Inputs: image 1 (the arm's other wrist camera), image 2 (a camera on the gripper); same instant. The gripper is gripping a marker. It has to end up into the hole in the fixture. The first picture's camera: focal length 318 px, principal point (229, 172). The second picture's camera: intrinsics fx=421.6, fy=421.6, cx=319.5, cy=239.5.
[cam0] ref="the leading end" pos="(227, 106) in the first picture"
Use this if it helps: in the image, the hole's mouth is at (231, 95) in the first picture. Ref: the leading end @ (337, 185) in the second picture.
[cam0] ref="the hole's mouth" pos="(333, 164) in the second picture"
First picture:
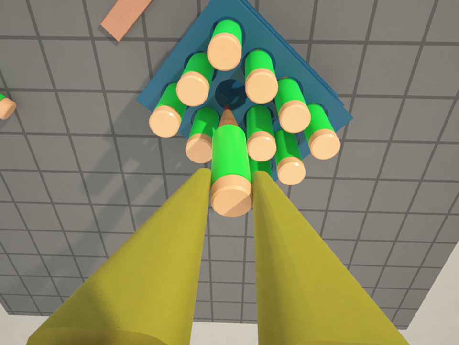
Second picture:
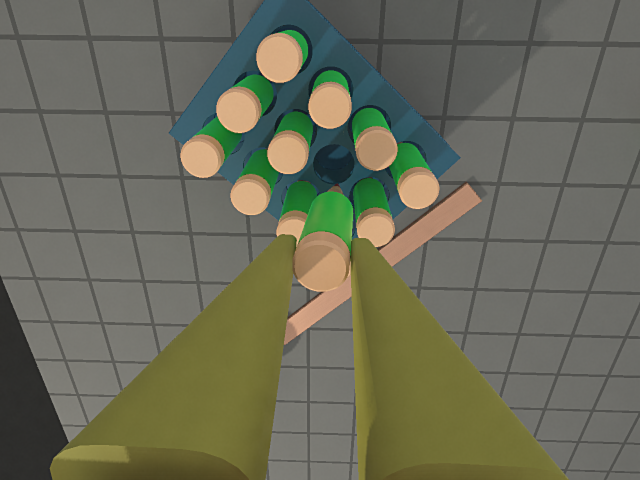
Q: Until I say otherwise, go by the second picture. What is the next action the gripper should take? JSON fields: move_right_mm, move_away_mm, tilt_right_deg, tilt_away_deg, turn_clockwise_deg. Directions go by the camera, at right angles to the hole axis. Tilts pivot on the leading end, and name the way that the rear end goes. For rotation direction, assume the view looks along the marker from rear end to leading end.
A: {"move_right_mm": -1.6, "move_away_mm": -2.3, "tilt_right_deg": 4, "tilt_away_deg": 4, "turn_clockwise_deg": 0}
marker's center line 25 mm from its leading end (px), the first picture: (228, 126)
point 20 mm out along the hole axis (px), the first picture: (230, 106)
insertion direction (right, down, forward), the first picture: [0.04, -0.56, 0.82]
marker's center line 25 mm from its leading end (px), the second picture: (333, 201)
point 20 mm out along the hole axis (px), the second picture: (333, 177)
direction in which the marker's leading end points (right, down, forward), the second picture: [0.10, -0.41, 0.91]
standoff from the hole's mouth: 25.1 mm
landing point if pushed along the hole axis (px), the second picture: (336, 168)
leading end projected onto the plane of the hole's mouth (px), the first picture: (228, 91)
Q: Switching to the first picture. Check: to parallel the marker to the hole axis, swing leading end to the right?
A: yes
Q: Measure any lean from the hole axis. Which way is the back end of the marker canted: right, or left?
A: It's canted right.
